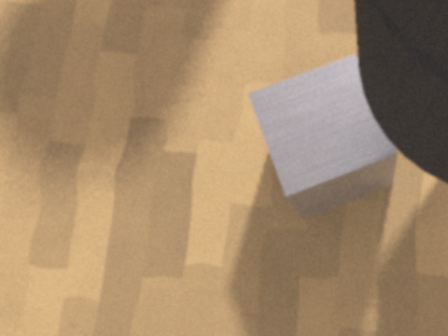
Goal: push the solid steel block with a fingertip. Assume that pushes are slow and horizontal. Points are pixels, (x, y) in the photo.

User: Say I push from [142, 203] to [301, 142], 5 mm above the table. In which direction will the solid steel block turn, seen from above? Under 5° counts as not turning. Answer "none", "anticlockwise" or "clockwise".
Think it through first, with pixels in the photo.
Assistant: In the photo, it goes mostly right.
The center of mass is at [327, 143]. Projected to the push's height, it's at [331, 156].
The push's line passes above the center of mass.
Pushing right, above the center of mass, turns it clockwise.
Answer: clockwise
